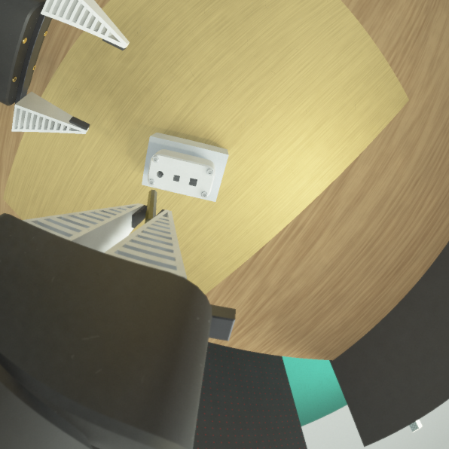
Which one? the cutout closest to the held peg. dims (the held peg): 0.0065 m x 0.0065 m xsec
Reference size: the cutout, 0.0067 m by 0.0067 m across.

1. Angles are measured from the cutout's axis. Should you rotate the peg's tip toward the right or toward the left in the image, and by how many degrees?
Toward the right, 12°
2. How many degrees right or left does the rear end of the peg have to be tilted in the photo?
12° left.
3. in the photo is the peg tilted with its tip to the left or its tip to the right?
left
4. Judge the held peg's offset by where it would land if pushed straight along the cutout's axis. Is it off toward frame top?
No
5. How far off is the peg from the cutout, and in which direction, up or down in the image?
2 mm down
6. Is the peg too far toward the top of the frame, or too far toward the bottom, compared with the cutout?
Too far toward the bottom
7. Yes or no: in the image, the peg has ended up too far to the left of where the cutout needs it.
No
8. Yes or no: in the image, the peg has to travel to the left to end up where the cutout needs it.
Yes
